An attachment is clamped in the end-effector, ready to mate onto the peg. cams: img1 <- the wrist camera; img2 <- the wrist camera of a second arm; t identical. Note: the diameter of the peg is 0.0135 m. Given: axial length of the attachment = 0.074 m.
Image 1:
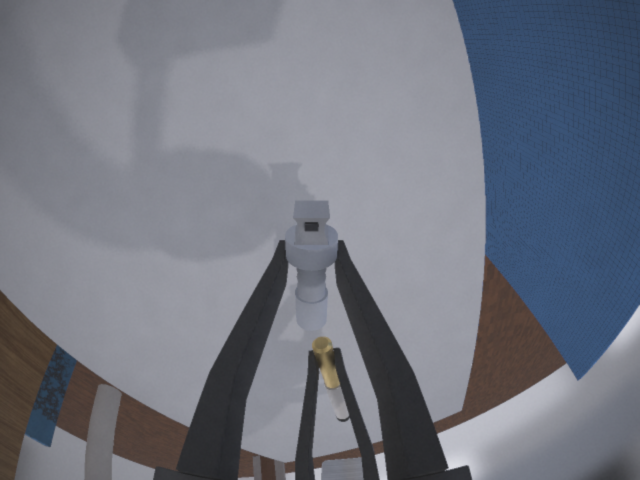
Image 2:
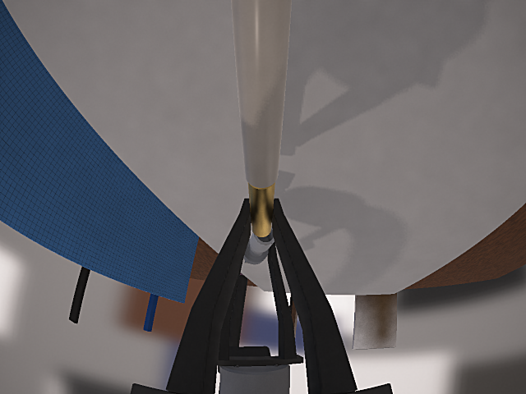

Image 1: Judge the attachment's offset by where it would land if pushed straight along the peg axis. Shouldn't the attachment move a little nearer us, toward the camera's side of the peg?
Yes
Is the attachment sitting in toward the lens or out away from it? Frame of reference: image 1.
out
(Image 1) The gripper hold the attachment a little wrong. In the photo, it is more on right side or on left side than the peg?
Left side
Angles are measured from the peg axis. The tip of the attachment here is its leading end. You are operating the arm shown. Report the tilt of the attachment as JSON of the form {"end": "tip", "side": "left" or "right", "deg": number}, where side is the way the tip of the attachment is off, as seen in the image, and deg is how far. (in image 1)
{"end": "tip", "side": "left", "deg": 11}
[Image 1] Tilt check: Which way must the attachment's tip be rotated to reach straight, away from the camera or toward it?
The tip must be rotated 2° away from the camera.
